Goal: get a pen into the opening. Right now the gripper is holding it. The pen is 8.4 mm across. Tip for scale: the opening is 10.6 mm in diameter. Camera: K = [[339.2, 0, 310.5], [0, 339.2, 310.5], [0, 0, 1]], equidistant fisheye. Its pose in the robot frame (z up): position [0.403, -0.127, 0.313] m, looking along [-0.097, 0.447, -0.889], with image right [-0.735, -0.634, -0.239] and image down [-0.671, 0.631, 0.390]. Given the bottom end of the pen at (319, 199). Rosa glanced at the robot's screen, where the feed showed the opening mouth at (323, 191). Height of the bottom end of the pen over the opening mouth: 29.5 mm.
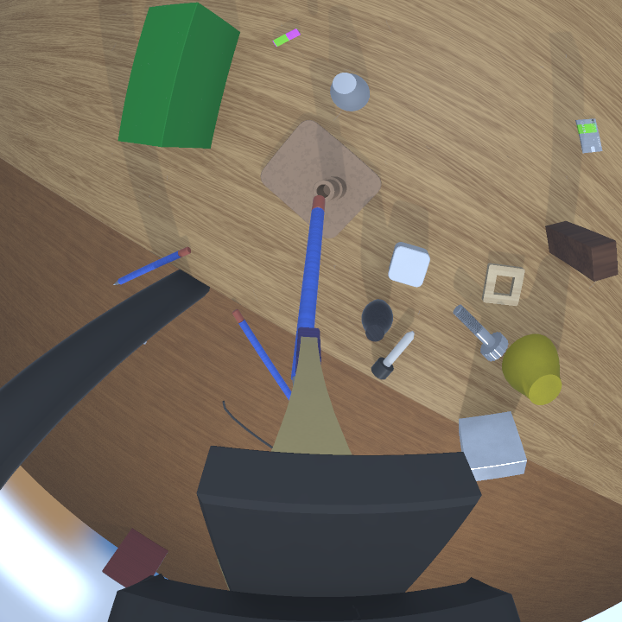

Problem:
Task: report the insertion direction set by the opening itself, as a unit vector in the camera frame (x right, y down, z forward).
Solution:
[0.24, -0.39, 0.89]
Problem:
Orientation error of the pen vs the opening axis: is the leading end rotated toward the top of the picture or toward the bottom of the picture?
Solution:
Up
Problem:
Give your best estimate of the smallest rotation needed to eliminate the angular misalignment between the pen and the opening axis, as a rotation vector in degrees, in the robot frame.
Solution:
[20, 27, 0]
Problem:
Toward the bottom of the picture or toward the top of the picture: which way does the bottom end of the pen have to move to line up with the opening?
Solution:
Up
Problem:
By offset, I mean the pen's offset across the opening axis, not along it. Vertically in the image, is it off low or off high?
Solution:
Low
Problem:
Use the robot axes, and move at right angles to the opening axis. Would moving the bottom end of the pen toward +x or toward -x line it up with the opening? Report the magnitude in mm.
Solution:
+x, 5 mm
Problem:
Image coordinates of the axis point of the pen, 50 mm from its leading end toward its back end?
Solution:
(313, 251)
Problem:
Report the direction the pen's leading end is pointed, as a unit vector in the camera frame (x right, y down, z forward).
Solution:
[0.08, -0.83, 0.56]
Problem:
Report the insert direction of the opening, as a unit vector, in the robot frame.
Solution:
[0.00, 0.00, -1.00]
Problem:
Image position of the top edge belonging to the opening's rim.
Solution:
(323, 184)
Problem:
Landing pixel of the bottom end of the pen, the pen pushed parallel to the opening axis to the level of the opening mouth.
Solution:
(327, 196)
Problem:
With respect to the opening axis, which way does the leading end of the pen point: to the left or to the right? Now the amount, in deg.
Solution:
Left, 7 deg
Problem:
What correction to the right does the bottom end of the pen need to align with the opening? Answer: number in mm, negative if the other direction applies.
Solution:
-3
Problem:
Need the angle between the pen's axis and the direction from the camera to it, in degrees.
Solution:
37 deg
